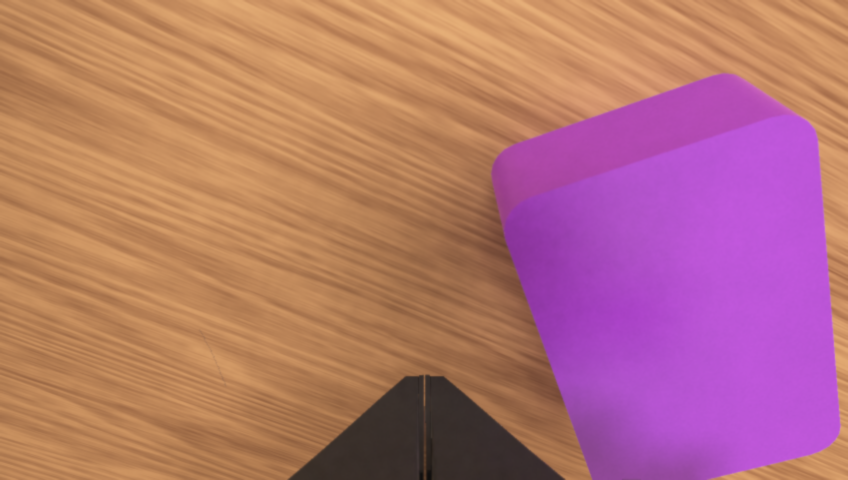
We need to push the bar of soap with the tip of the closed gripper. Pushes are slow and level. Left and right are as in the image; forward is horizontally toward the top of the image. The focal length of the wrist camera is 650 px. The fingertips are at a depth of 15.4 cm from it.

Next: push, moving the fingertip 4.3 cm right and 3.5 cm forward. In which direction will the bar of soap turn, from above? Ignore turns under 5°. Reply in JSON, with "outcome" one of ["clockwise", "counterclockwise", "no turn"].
{"outcome": "clockwise"}
